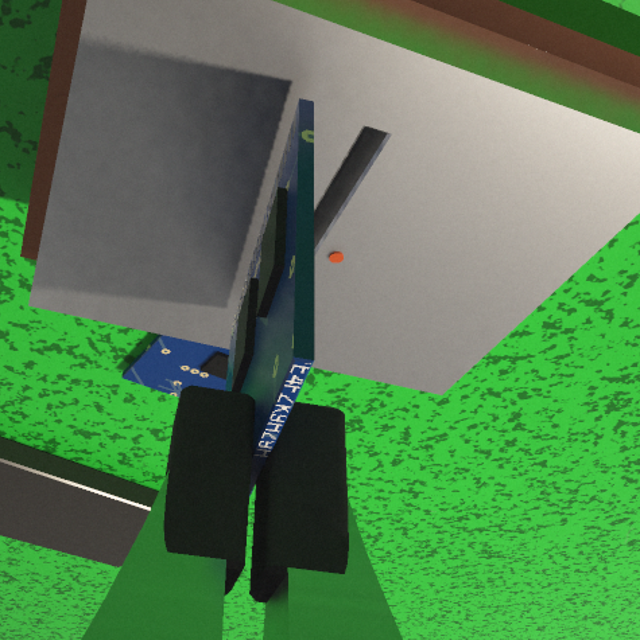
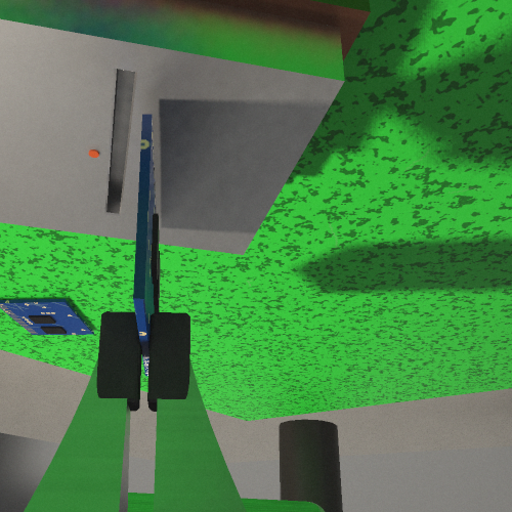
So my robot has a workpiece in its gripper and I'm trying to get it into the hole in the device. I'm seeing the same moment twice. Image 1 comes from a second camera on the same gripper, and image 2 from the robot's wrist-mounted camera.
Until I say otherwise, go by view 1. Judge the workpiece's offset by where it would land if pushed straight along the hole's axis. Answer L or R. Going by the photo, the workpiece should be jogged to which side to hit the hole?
R
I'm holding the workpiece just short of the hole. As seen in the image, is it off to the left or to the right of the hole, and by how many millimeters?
To the left, 5.1 mm
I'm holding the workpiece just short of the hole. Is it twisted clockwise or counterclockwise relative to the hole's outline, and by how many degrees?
Counterclockwise, 8 degrees.
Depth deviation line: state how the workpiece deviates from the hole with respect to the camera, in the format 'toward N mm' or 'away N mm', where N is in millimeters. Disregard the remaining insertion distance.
toward 6.4 mm
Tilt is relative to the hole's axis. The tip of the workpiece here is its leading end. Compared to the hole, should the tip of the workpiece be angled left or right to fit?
Left.
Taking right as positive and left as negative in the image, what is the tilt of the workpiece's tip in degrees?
2°
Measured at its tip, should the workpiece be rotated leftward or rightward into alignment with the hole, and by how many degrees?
Leftward, 2°
